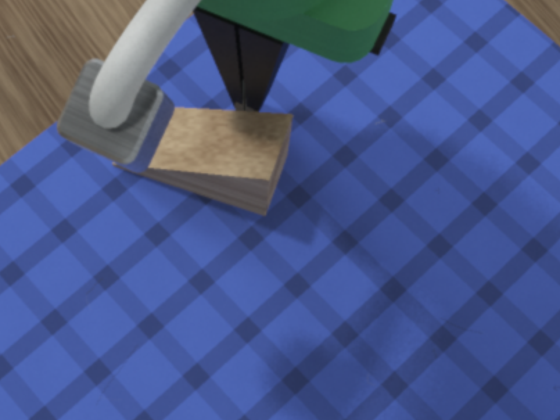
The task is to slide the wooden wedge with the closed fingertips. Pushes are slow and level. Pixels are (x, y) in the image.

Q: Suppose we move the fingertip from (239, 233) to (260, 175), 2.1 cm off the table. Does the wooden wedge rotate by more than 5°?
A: Yes
